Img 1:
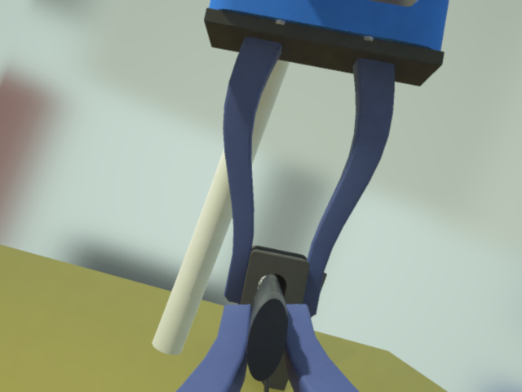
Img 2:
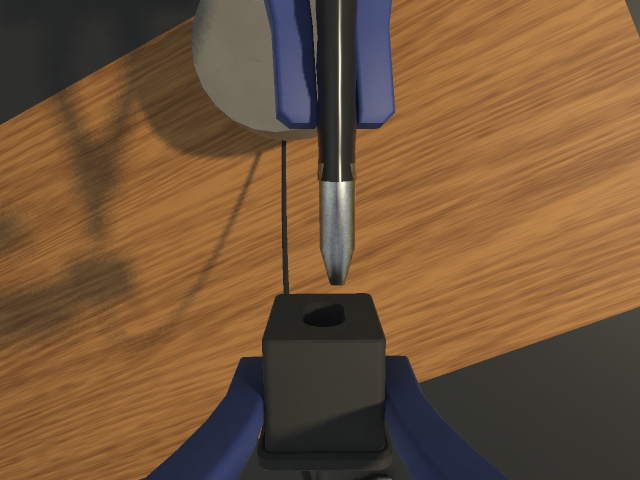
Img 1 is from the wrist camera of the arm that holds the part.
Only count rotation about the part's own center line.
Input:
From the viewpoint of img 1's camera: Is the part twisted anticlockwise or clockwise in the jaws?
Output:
Clockwise
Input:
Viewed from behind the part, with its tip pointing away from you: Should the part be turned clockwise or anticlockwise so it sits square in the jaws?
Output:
Anticlockwise
